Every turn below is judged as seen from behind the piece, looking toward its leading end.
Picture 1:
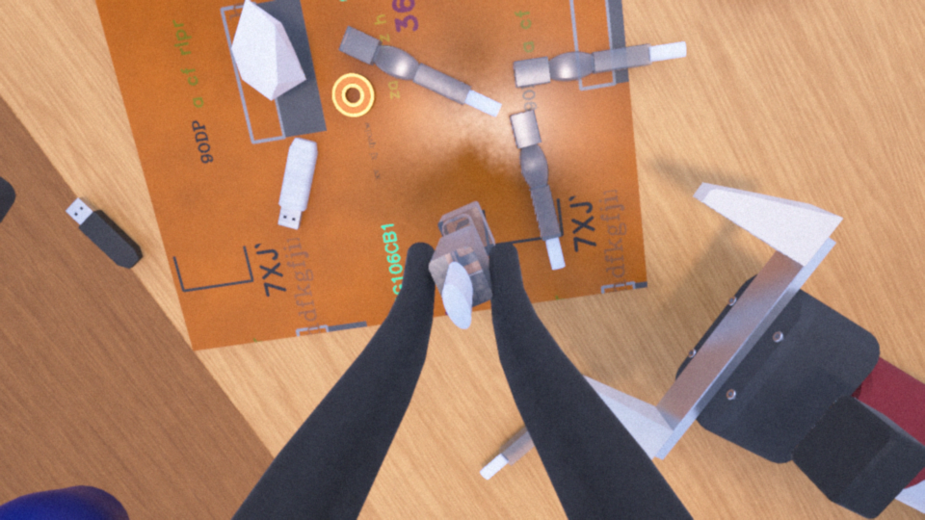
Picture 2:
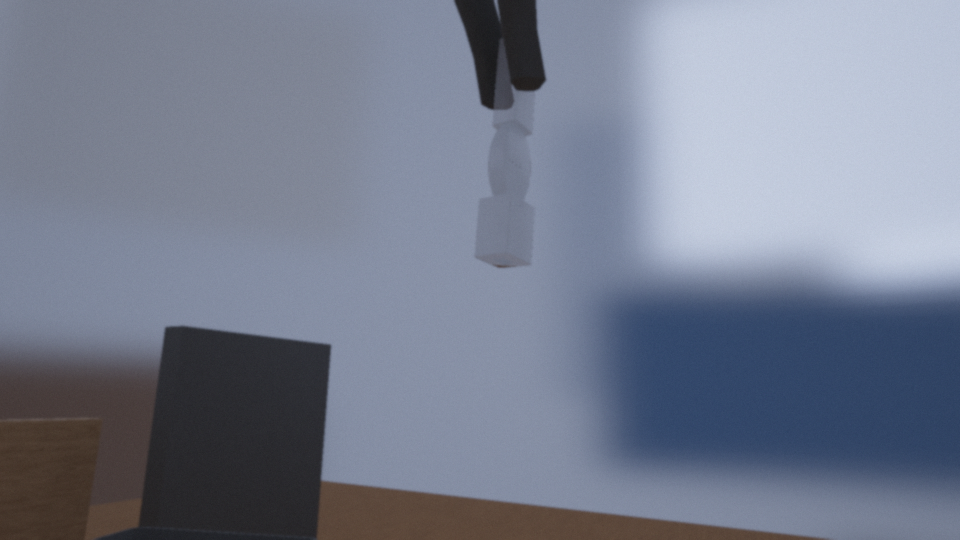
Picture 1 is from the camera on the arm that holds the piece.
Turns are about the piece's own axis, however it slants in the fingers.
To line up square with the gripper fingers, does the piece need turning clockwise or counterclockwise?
Clockwise
